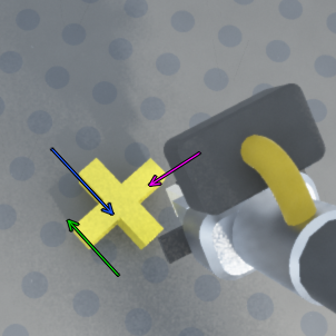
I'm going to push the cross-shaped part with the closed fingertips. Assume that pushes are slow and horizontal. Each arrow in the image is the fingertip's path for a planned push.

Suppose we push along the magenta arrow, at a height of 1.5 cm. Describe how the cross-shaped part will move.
It slides along with almost no turn.
